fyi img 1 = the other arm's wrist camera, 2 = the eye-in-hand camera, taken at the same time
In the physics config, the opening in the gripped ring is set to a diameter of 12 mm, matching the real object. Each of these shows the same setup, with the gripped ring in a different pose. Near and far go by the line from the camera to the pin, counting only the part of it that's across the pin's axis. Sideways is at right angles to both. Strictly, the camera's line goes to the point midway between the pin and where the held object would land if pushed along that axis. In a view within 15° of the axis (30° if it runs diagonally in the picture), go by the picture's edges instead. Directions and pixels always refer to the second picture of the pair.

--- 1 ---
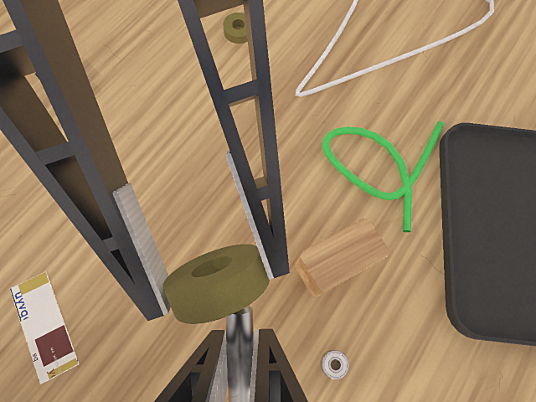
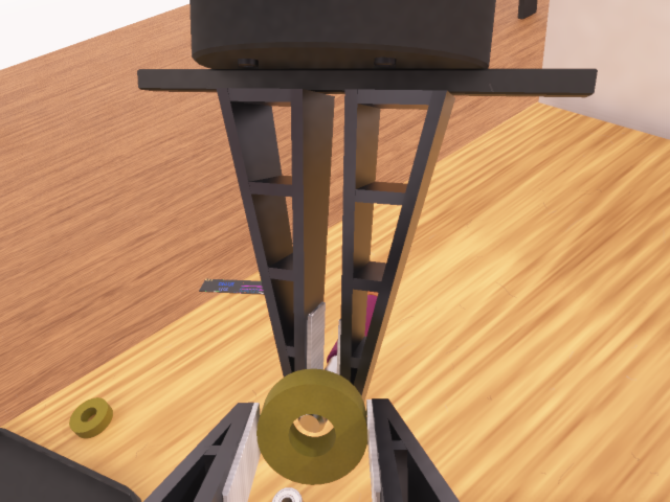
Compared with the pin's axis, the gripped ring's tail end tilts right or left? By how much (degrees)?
right, 11°

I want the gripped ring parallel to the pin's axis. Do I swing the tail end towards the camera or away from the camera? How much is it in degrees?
away, 16°
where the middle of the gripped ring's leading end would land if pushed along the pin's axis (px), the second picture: [321, 402]

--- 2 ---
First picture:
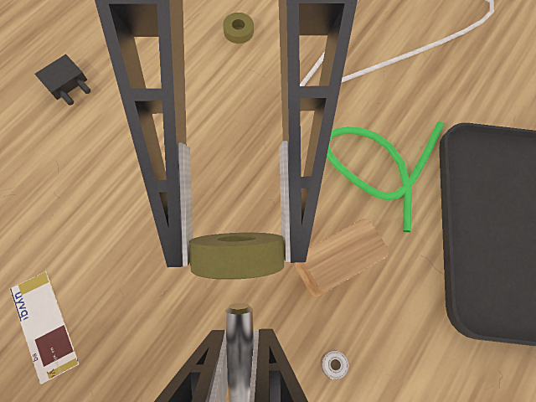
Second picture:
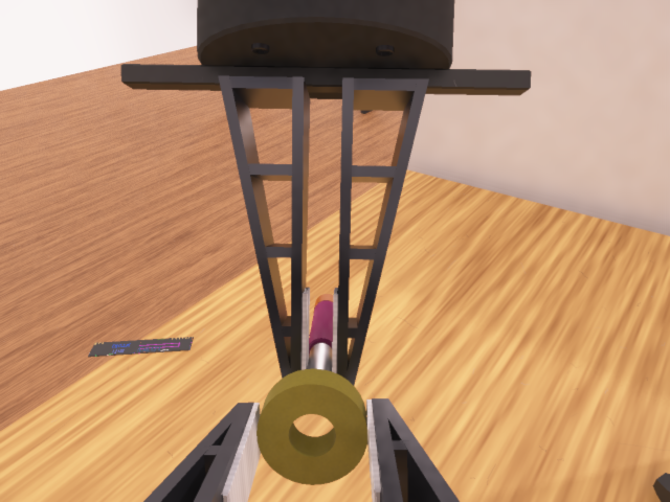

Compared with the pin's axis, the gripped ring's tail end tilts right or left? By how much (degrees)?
0°

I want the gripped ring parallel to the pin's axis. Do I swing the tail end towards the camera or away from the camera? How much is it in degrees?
0°
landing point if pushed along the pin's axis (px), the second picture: [316, 395]

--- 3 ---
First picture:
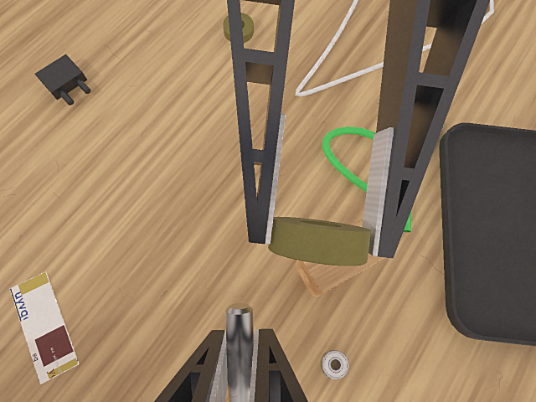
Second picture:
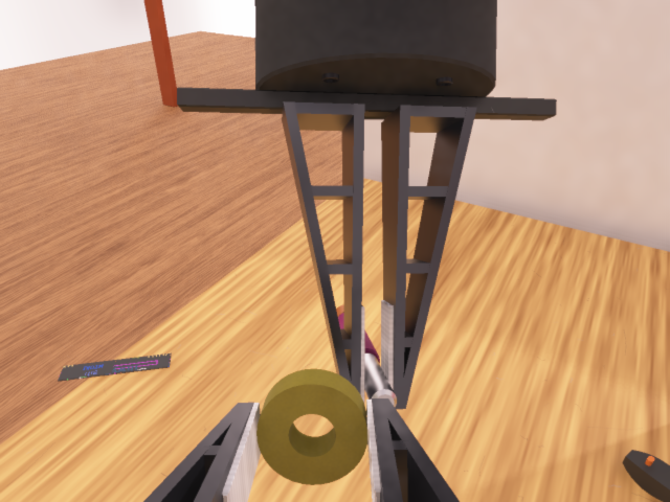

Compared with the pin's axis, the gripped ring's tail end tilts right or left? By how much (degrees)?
left, 8°
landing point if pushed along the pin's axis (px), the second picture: [309, 388]

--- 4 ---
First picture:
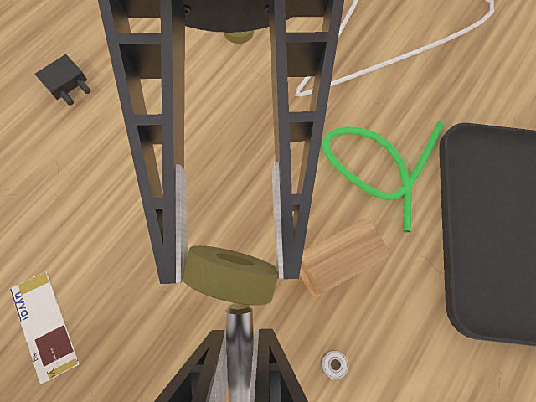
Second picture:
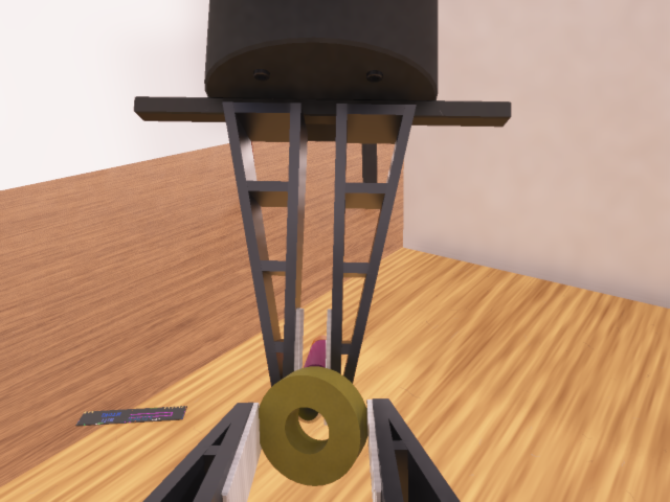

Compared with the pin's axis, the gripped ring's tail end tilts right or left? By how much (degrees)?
left, 16°

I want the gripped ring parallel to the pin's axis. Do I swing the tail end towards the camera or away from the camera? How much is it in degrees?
towards, 5°
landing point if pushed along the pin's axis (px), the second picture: [320, 410]

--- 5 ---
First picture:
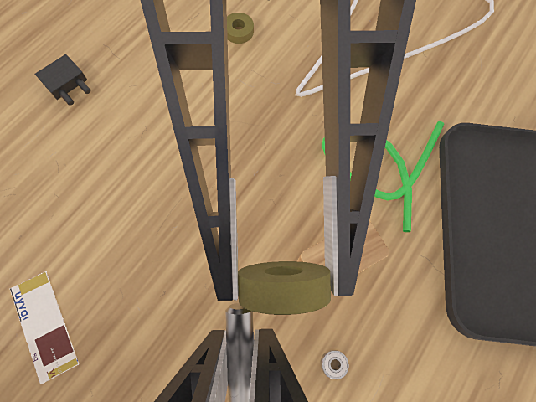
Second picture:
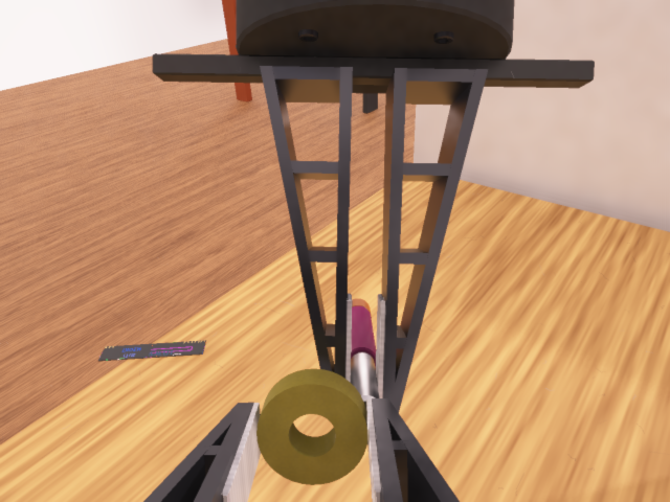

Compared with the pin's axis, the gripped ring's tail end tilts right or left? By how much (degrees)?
0°

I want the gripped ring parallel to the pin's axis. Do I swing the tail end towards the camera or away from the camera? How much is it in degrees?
0°
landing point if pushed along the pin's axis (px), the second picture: [314, 414]

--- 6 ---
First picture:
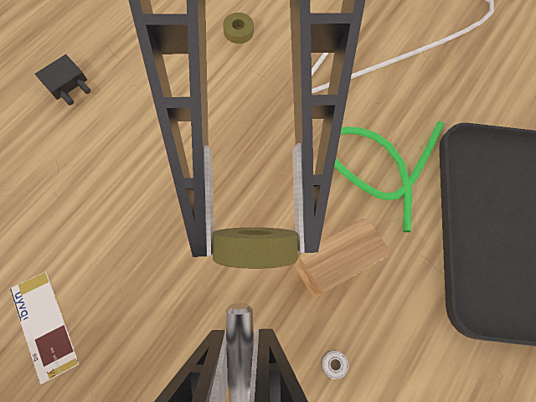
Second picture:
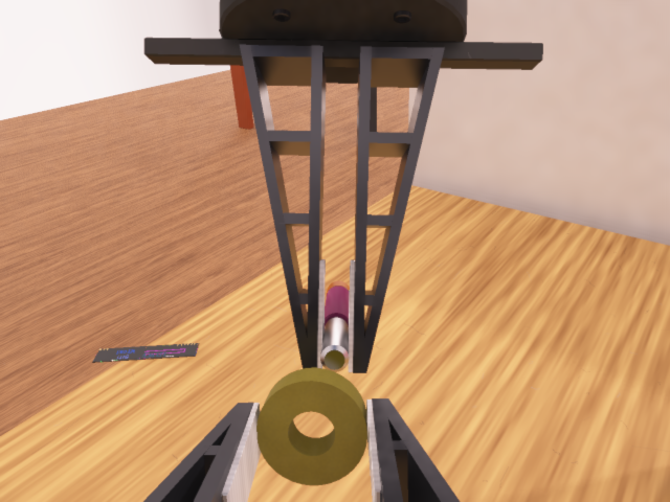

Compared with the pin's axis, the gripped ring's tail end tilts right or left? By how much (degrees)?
left, 2°

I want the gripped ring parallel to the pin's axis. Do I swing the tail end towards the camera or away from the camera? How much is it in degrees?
0°
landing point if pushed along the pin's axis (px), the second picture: [317, 397]
